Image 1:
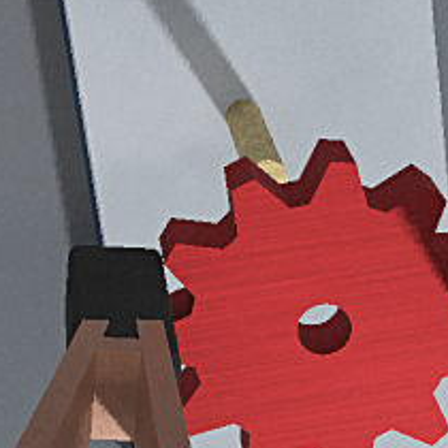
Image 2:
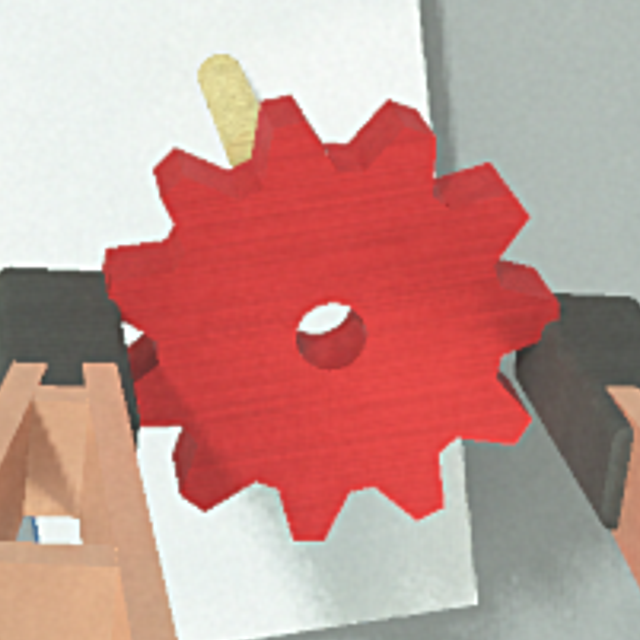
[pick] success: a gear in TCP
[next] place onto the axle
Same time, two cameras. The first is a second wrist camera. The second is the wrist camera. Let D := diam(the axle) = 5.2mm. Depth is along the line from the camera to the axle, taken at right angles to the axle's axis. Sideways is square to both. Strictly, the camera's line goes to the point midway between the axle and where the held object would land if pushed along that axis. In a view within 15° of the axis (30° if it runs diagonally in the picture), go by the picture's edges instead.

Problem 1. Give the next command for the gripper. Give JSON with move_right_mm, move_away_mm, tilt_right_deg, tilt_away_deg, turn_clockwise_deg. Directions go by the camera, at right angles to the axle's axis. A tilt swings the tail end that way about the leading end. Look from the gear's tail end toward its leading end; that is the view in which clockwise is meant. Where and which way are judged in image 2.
{"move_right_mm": -0.1, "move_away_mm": 0.1, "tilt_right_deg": 0, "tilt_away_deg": 0, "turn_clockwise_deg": 0}
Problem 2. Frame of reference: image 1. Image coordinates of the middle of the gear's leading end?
[313, 300]
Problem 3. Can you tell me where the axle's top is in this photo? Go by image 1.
[267, 179]
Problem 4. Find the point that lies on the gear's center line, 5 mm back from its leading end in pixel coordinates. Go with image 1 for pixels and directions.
[320, 319]
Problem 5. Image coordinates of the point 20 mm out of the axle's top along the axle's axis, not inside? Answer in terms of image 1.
[289, 235]
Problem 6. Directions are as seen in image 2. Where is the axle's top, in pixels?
[253, 154]
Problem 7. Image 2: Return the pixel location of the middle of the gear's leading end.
[316, 301]
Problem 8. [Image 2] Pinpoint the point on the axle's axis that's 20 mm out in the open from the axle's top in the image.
[282, 223]
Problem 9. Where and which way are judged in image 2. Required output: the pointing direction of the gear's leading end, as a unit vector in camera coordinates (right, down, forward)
[-0.04, -0.31, 0.95]
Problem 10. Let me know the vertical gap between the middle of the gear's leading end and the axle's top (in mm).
38.8 mm
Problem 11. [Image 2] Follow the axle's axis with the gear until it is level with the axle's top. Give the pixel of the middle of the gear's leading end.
[254, 152]
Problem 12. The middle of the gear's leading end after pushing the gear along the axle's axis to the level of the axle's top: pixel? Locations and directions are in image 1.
[267, 180]
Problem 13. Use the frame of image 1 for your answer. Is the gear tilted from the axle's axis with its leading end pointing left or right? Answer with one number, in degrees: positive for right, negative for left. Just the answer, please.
0
